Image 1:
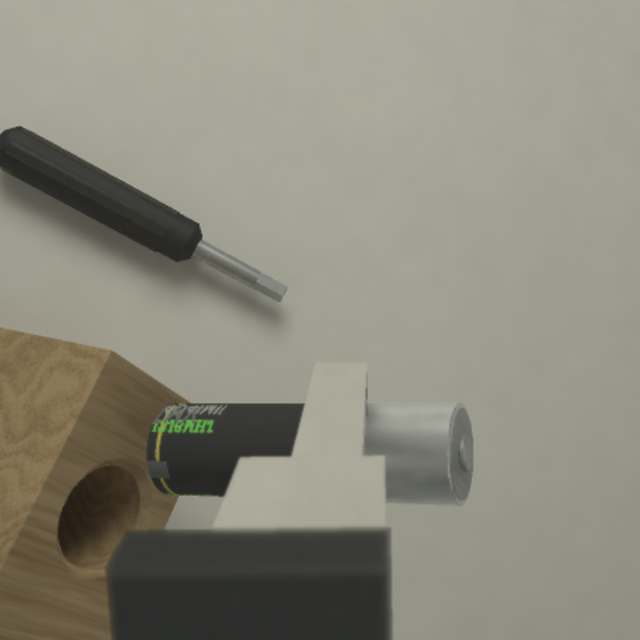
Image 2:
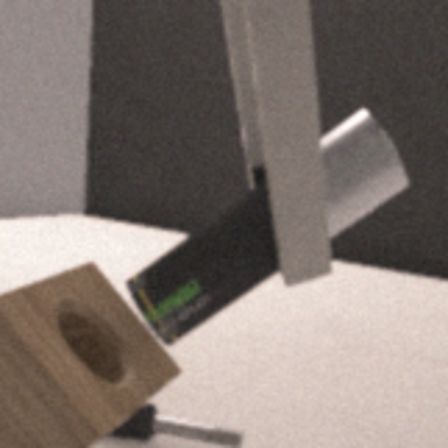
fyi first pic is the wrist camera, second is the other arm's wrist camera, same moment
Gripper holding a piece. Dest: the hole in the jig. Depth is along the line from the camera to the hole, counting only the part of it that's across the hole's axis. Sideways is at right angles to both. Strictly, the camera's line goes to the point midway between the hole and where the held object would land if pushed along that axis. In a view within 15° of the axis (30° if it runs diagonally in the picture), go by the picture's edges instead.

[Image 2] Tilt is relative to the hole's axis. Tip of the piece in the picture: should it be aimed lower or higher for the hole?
lower

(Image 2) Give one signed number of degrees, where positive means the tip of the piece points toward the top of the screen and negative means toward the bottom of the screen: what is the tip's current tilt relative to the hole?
7

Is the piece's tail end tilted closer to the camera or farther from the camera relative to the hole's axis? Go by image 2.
Farther

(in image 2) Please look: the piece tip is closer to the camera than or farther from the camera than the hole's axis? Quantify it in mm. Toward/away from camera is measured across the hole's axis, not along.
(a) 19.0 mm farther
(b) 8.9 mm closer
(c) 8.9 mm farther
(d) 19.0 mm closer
a
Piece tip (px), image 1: (172, 448)
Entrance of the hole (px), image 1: (106, 518)
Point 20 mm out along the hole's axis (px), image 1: (169, 540)
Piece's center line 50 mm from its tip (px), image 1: (372, 452)
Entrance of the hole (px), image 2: (95, 342)
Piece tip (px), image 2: (147, 314)
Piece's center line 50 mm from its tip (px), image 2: (312, 198)
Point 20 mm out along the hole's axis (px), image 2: (151, 291)
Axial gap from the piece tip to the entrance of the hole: 7.8 mm
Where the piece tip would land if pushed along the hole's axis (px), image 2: (127, 332)
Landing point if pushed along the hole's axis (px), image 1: (148, 442)

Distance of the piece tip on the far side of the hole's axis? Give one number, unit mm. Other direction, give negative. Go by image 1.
3.8

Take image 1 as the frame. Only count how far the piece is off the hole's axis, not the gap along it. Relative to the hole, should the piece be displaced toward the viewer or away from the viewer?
Toward the viewer

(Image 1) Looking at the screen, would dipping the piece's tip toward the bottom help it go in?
No

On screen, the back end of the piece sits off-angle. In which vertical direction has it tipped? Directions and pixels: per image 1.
Up
